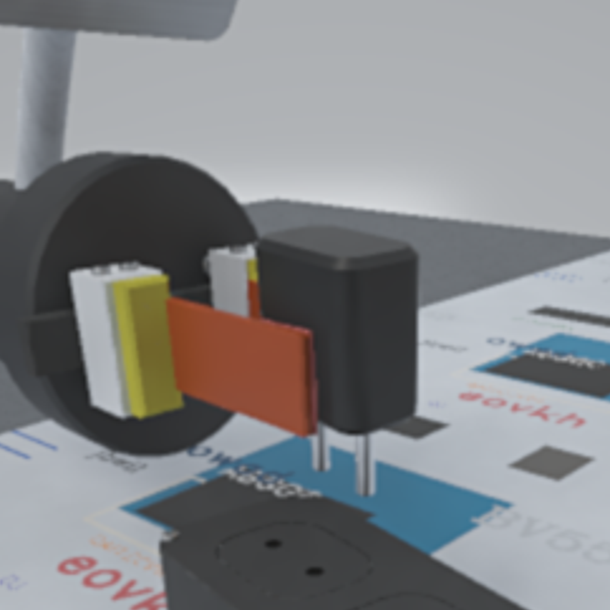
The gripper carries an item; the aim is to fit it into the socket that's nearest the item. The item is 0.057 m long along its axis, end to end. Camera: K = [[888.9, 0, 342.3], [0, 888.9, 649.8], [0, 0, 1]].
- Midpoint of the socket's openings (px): [293, 557]
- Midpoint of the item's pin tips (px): [343, 480]
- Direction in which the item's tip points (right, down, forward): [0.04, 0.81, 0.58]
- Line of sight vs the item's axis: 65°
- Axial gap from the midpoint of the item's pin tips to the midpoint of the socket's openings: 17 mm
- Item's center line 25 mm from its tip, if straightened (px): [342, 382]
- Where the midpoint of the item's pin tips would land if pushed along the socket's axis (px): [343, 541]
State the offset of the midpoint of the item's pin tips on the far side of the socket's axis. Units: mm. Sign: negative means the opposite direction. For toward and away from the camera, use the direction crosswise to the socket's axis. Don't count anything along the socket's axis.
+8
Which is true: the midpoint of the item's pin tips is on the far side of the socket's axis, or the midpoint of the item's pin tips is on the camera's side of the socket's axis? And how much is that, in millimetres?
8 mm to the far side
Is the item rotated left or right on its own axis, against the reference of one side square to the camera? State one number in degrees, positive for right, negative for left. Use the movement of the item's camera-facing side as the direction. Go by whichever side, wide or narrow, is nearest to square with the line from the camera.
+35
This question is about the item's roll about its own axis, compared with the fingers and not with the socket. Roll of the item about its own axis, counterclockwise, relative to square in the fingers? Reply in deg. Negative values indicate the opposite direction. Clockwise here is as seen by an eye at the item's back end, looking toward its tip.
-6
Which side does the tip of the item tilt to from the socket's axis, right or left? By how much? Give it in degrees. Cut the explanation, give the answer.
2° right
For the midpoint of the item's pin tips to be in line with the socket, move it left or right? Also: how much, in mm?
13 mm left
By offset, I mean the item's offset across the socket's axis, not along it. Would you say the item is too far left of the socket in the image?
No
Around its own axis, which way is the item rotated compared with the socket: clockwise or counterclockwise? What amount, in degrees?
1° clockwise
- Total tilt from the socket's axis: 2°
